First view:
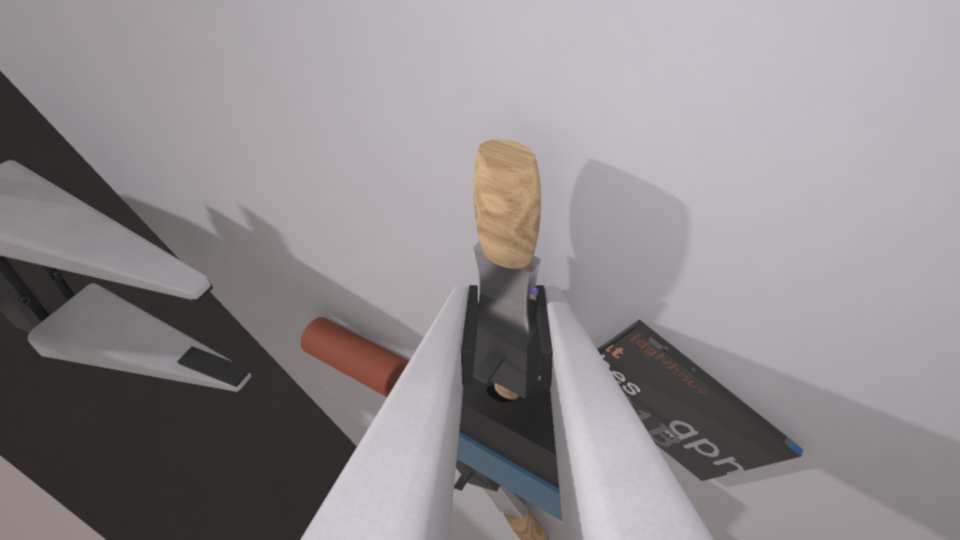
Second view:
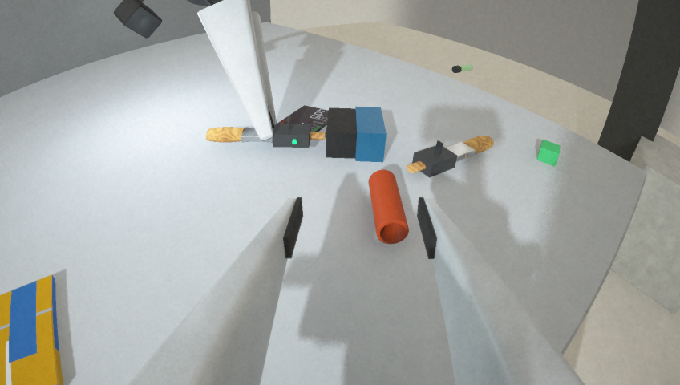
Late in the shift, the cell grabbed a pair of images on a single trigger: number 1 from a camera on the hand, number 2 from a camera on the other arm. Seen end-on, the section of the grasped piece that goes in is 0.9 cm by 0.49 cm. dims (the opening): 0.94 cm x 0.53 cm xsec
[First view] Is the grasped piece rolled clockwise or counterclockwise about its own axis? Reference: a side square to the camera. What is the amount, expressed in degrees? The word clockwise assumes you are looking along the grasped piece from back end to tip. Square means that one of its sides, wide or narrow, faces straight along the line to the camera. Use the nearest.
Clockwise, 30°
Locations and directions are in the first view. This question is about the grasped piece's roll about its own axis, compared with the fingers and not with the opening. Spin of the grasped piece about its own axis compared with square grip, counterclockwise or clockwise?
Clockwise
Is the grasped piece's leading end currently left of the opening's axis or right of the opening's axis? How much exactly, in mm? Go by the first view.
Right, 3 mm
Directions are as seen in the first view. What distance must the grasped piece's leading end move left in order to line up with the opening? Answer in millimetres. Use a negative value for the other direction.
3
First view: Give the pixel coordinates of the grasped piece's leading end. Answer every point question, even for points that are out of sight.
[507, 391]
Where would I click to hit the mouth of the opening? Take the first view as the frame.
[499, 393]
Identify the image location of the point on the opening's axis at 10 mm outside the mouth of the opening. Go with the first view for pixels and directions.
[498, 377]
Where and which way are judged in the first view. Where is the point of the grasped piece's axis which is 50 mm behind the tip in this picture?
[506, 293]
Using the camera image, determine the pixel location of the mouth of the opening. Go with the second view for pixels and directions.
[326, 135]
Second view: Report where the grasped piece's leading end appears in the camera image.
[324, 135]
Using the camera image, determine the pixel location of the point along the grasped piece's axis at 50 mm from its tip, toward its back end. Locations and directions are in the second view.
[262, 134]
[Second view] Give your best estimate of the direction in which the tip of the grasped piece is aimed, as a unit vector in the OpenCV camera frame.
[1.00, 0.03, 0.00]
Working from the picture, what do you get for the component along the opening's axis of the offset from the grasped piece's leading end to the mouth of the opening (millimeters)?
2 mm
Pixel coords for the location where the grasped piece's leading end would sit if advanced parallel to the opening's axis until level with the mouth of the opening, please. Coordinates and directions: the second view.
[326, 136]
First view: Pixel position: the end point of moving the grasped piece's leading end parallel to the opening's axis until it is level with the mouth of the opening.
[507, 393]
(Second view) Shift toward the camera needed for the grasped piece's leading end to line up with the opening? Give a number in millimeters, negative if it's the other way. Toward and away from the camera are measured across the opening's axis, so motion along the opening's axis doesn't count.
3
